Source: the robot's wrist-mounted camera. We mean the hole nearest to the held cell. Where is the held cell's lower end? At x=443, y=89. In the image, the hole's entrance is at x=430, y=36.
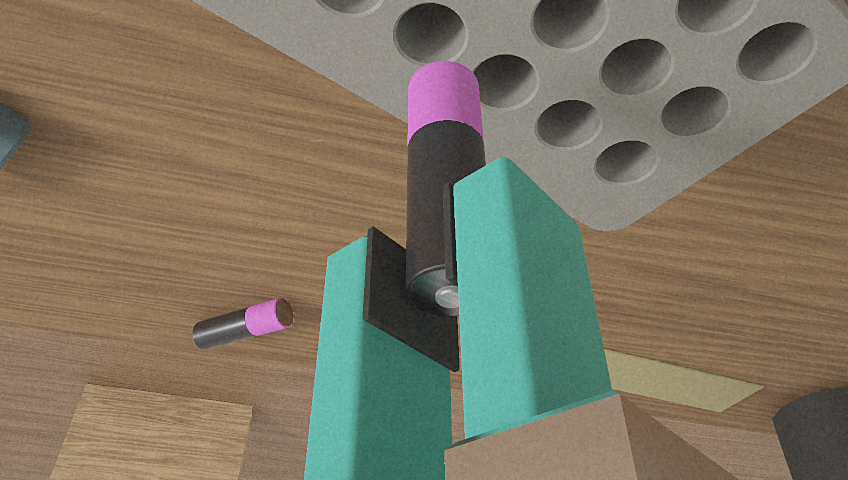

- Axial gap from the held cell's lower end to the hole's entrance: 18 mm
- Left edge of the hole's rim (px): x=395, y=35

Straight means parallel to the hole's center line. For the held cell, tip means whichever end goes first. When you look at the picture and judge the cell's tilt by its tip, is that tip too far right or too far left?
The tip is too far left.

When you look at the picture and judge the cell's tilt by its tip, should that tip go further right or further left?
The tip should go further right.

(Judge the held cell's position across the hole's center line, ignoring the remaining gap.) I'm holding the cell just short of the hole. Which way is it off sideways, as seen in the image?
Right.

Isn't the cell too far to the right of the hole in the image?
Yes

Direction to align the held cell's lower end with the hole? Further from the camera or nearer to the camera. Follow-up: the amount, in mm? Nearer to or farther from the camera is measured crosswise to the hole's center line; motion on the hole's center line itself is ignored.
0 mm

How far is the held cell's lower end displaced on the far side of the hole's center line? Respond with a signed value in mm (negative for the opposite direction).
0

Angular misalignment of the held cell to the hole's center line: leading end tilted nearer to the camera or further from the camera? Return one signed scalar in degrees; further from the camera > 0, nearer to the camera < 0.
0

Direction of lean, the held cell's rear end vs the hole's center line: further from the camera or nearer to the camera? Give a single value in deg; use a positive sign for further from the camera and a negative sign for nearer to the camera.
0
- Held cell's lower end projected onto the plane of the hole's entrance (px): x=444, y=36
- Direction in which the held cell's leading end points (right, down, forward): [-0.01, -0.78, 0.63]
